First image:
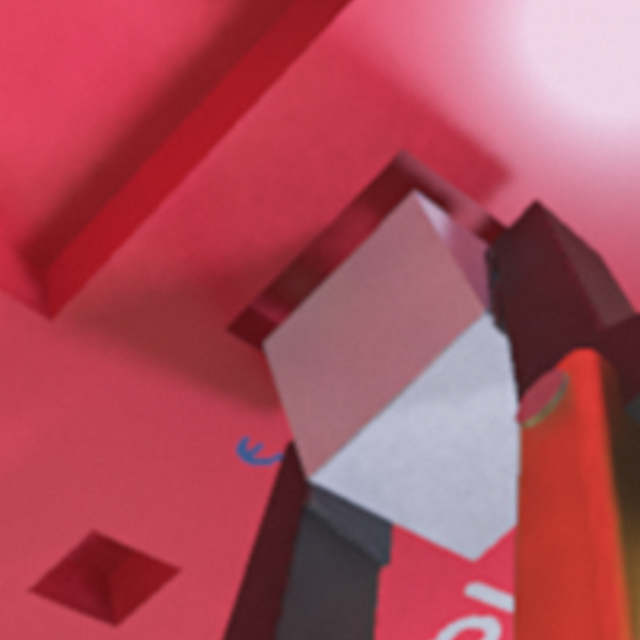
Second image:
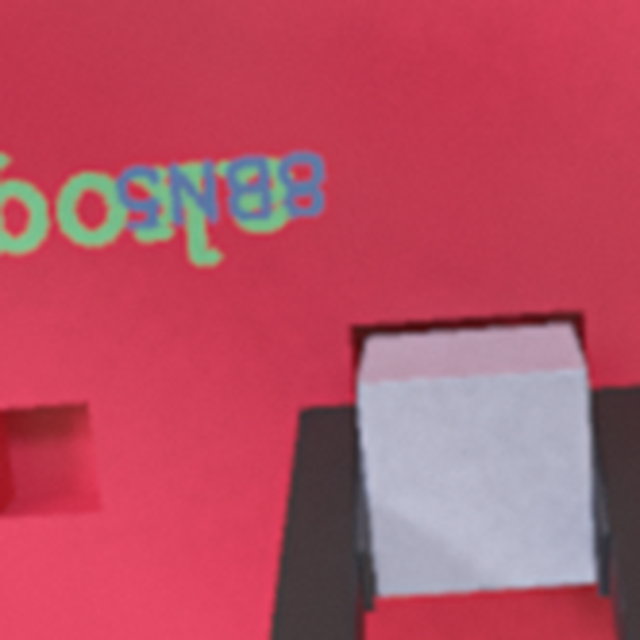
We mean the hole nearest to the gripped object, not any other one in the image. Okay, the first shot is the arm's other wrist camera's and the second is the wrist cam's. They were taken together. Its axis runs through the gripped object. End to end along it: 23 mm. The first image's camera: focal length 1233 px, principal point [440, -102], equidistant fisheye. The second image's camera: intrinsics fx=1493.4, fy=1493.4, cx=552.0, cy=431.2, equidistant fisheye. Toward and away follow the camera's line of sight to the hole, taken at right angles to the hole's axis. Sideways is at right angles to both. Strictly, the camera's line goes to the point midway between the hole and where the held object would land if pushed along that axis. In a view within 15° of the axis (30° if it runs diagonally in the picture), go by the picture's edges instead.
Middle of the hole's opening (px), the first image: [401, 301]
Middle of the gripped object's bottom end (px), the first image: [413, 319]
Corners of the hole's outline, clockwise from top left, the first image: [402, 147], [566, 269], [400, 429], [223, 330]
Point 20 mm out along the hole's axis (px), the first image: [460, 411]
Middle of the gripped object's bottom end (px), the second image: [475, 428]
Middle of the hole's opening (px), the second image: [473, 431]
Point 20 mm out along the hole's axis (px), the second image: [477, 474]
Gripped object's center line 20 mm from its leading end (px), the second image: [478, 477]
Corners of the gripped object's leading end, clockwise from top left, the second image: [368, 338], [569, 324], [578, 514], [384, 527]
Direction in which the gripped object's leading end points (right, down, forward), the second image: [-0.07, -0.28, 0.96]
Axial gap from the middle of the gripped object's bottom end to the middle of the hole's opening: 3 mm
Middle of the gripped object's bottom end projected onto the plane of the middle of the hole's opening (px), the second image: [475, 423]
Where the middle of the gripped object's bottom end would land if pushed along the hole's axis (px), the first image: [406, 306]

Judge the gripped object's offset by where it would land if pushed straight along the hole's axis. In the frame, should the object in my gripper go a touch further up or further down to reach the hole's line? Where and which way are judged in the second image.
down

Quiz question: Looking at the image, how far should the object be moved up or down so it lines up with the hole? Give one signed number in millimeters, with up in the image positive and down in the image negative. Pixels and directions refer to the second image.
-1 mm

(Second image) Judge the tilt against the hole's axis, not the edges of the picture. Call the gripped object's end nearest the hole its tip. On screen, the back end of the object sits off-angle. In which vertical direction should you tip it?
Up

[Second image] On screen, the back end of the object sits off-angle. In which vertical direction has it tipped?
Down

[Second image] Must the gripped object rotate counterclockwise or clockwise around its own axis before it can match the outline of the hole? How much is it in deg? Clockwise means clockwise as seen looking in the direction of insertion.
0°

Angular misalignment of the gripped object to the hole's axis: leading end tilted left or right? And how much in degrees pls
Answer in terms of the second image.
0°

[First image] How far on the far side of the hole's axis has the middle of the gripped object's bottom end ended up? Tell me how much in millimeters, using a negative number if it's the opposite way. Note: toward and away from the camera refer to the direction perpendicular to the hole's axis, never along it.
1

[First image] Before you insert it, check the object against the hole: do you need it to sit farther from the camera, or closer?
Closer
